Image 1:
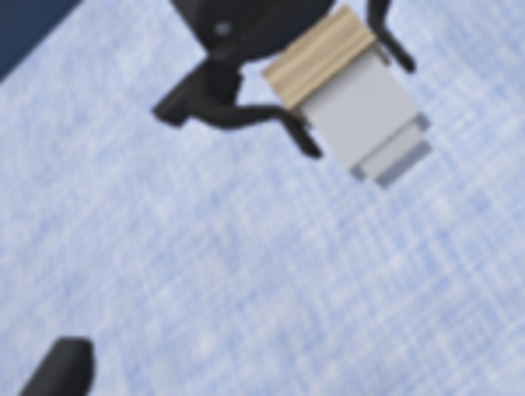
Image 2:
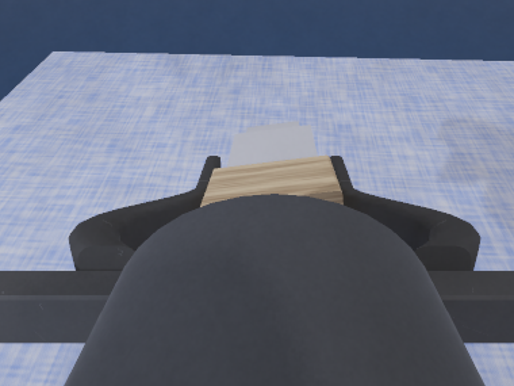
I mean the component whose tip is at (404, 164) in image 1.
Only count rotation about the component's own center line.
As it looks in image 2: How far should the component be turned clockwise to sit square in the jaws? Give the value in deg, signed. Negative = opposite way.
8
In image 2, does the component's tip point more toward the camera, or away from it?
Away
